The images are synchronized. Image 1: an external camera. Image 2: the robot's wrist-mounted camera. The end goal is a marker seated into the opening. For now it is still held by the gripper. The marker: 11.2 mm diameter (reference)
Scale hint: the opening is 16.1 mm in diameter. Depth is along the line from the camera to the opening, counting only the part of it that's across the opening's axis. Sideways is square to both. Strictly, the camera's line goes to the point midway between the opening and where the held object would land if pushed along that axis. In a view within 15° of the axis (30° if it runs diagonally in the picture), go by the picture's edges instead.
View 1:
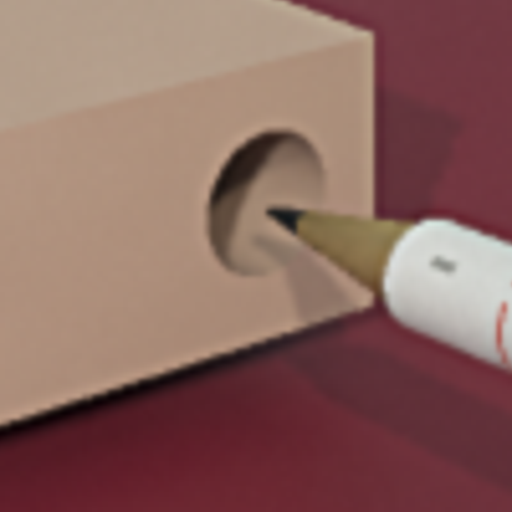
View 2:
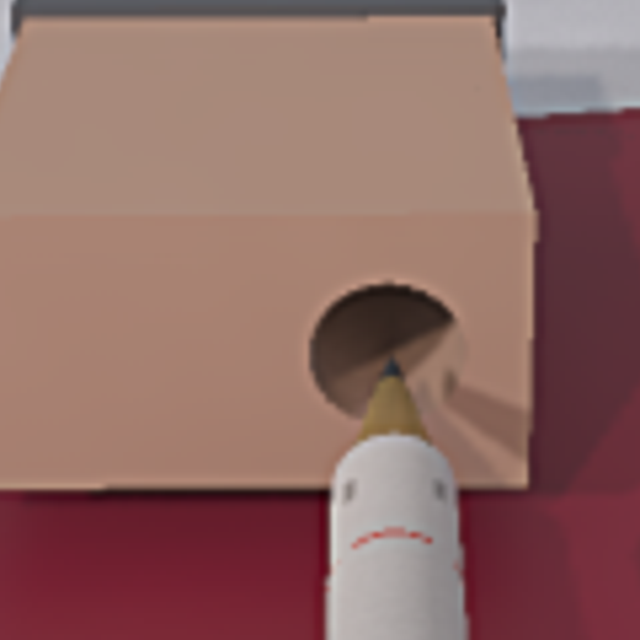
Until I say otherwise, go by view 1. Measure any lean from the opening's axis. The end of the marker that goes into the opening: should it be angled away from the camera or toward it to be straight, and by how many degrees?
Toward the camera, 3°

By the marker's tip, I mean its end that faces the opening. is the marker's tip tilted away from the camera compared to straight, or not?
yes

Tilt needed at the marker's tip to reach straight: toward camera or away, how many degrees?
Toward, 3°

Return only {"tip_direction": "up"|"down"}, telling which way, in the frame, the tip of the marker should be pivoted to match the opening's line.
{"tip_direction": "up"}

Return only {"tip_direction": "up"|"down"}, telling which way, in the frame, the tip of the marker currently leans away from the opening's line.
{"tip_direction": "down"}

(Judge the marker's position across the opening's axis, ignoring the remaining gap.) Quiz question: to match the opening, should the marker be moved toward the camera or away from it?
Toward it

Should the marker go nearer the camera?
Yes

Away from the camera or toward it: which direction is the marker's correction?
Toward the camera.
